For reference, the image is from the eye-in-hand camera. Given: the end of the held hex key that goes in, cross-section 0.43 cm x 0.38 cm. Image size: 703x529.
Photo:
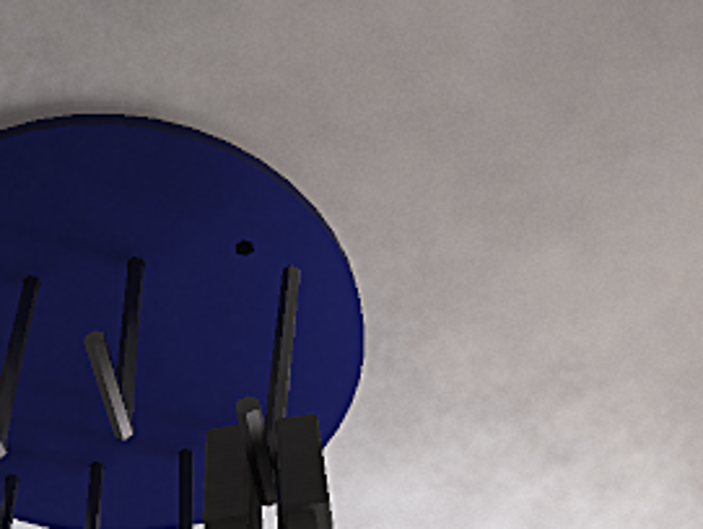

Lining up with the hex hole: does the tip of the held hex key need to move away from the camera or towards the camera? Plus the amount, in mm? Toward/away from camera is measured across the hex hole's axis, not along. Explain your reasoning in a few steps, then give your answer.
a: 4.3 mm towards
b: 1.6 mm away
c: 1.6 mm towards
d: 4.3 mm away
Tip at [291, 271], hex hole at [244, 248]
Gap along the axis ≈ 19.6 mm
Pushed straight in, it lands at [285, 229]
Its miss has a component of 14.3 px towards the camera
Scale that way ≈ 3.33 px/mm
Offset = 14.3 / 3.33 = 4.3 mm
Final answer: d
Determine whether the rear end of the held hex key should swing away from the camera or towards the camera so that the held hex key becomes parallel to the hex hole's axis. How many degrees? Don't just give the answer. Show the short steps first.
If it were straight, the held hex key would be seen about 34° from end-on
It's seen about 38° from end-on
Its rear end leans 38 - 34 = 4° away from the camera, so its tip points towards the camera
Final answer: 4° towards
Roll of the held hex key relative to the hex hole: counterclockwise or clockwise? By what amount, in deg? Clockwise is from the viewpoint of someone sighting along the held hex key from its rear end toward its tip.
Unclear from this view: somewhere between 33° clockwise and 9° counterclockwise. A closer look or another angle would help.
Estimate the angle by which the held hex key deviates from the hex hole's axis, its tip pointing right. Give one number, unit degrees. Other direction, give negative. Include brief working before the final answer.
Tip at [291, 271]
50 mm back along its center line: [274, 426]
If it were straight, that would be at [310, 412]
The difference has a component of 37.4 px left
At about 5.1 px/mm, that's 37.4 / 5.1 = 7.3 mm
Its rear end leans asin(7.3 / 50) = 8° that way, so its tip points right
Final answer: +8
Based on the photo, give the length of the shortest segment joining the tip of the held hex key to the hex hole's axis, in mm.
11.6
